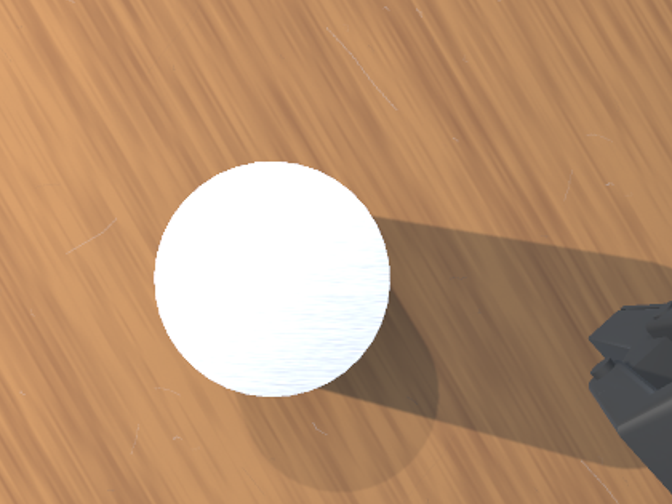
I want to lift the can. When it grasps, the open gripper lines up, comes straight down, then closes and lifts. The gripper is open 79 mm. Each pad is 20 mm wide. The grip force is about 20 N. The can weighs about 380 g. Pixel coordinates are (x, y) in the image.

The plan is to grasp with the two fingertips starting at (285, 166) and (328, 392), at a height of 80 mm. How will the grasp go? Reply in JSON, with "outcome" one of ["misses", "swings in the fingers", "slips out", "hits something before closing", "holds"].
{"outcome": "holds"}
